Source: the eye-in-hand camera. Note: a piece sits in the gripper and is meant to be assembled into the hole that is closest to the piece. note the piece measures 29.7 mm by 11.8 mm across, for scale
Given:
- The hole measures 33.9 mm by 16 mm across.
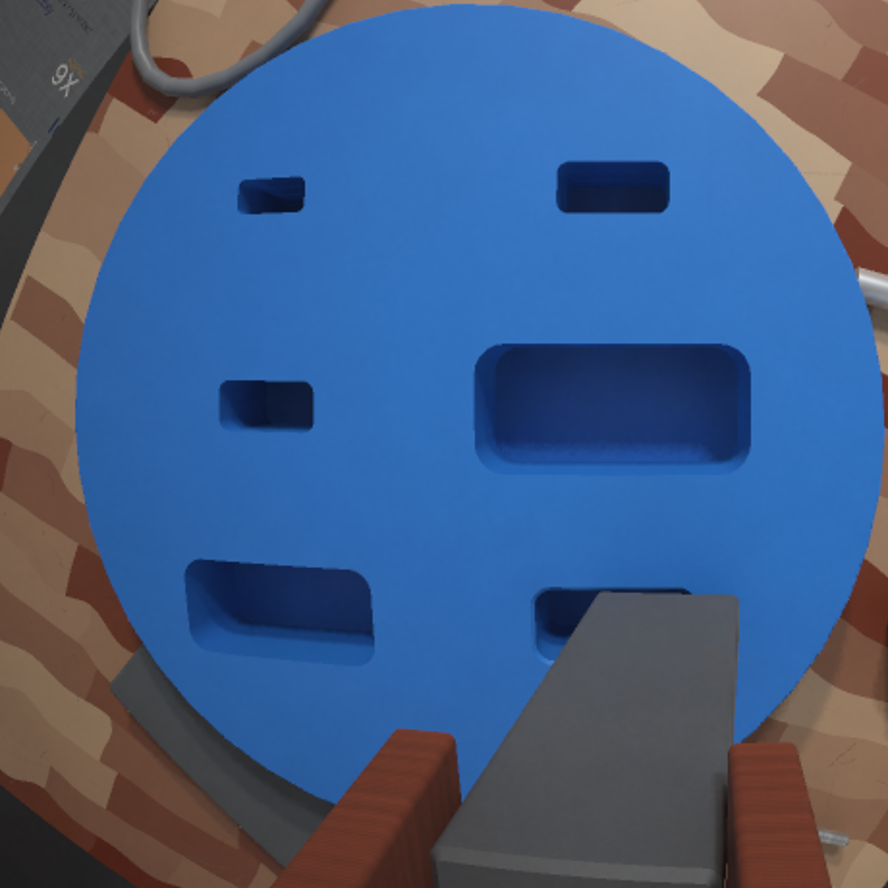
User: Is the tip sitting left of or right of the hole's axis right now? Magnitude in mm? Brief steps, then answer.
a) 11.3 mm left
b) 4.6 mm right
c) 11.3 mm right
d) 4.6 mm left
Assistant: Tip at [667, 619], hole at [614, 627]
Gap along the axis ≈ 3.2 mm
Pushed straight in, it lands at [667, 615]
Its miss has a component of 53.1 px right
Scale that way ≈ 4.72 px/mm
Offset = 53.1 / 4.72 = 11.3 mm
Final answer: c
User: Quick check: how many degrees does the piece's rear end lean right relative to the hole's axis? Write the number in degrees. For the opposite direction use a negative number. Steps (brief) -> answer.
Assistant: Tip at [667, 619]
50 mm back along its center line: [636, 715]
If it were straight, that would be at [677, 710]
The difference has a component of 40.9 px left
At about 6.54 px/mm, that's 40.9 / 6.54 = 6.3 mm
Its rear end leans asin(6.3 / 50) = 7° that way, so its tip points right
Final answer: -7
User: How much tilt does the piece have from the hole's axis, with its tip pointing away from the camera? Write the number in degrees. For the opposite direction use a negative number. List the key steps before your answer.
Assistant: Tip at [667, 619]
50 mm back along its center line: [636, 715]
If it were straight, that would be at [677, 710]
The difference has a component of 5.7 px farther from the camera
At about 5.86 px/mm, that's 5.7 / 5.86 = 1.0 mm
Its rear end leans asin(1.0 / 50) = 1° that way, so its tip points closer to the camera
Final answer: -1
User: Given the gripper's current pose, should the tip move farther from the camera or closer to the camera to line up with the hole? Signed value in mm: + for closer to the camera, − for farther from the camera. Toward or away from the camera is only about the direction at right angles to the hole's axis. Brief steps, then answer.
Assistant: Tip at [667, 619], hole at [614, 627]
Gap along the axis ≈ 3.2 mm
Pushed straight in, it lands at [667, 615]
Its miss has a component of 12.8 px closer to the camera
Scale that way ≈ 4.45 px/mm
Offset = 12.8 / 4.45 = 2.9 mm
Final answer: -2.9
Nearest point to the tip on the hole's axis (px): [613, 631]
